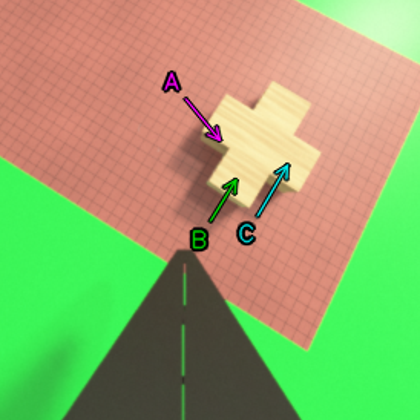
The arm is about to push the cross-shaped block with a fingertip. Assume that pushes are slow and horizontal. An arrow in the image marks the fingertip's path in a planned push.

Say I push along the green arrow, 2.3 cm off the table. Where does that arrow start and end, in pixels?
From [210, 221] to [235, 179]

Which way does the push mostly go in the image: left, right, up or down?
up

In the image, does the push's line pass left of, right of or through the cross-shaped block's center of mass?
Through it

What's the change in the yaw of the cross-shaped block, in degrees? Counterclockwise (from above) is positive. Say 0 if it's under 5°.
0
